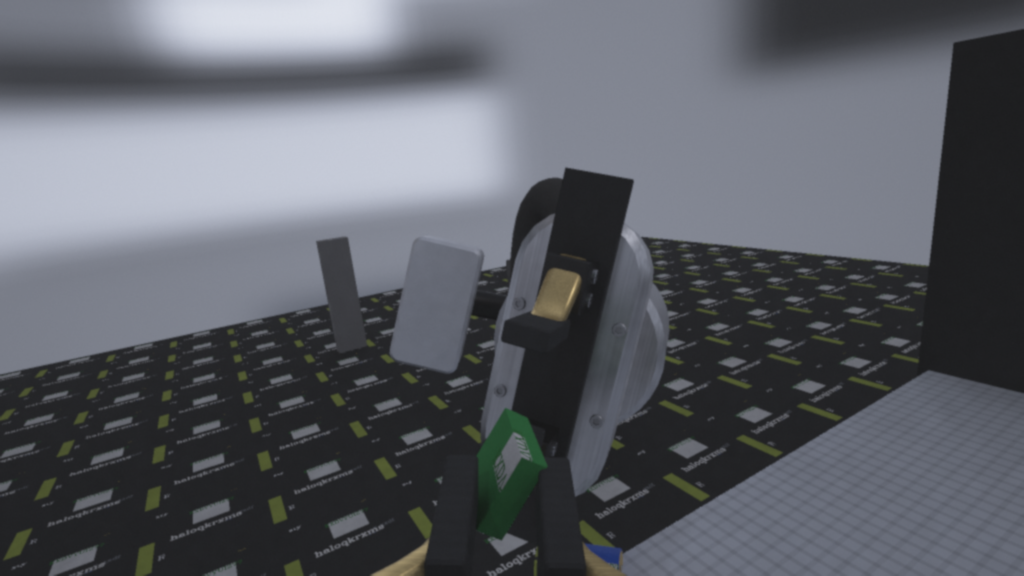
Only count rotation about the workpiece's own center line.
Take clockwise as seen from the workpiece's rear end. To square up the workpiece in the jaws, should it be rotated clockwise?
No
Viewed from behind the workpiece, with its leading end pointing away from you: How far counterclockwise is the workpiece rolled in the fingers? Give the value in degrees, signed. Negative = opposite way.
-29
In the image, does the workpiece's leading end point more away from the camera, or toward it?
Away
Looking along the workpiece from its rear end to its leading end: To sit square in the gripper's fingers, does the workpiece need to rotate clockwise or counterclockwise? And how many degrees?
Counterclockwise, 29°
